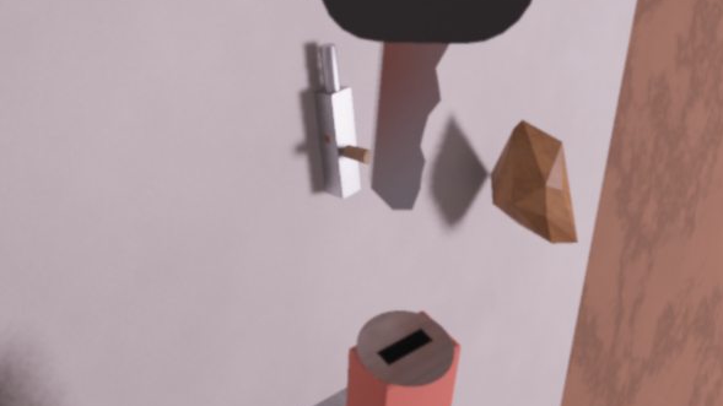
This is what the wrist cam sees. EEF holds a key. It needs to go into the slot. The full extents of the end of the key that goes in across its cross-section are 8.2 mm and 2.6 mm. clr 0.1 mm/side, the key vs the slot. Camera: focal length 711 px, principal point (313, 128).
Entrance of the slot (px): (405, 346)
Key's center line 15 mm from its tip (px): (413, 92)

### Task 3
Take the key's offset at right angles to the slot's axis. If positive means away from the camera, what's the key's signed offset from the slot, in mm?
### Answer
-2.4 mm

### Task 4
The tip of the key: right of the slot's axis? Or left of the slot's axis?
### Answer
Left

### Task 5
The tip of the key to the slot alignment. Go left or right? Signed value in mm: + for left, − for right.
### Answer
-2.3

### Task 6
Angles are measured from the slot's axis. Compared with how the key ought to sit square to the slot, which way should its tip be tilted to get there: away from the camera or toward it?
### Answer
Away from the camera

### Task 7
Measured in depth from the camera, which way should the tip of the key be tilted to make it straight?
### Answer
Away from the camera
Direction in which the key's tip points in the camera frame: [-0.04, 0.89, 0.45]
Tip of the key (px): (400, 204)
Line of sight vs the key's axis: 58°
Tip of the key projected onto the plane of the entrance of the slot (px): (387, 357)

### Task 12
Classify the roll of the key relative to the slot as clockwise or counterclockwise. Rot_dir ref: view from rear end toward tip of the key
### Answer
Clockwise
